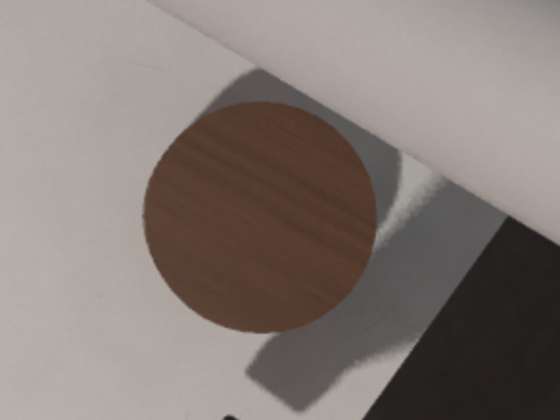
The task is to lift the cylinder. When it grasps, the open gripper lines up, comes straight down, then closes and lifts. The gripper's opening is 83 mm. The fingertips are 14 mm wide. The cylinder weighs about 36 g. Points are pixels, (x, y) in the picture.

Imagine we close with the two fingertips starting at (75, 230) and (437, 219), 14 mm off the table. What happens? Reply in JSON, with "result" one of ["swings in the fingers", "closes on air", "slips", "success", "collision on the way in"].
{"result": "success"}
